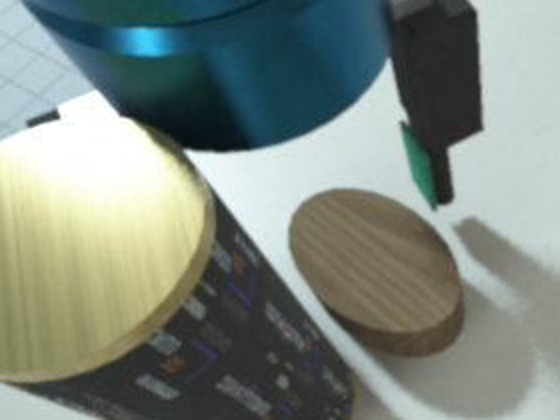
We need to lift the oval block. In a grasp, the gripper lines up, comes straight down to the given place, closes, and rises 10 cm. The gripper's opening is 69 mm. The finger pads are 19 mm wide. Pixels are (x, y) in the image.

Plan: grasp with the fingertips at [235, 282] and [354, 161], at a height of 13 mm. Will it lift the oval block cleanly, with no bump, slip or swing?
No.
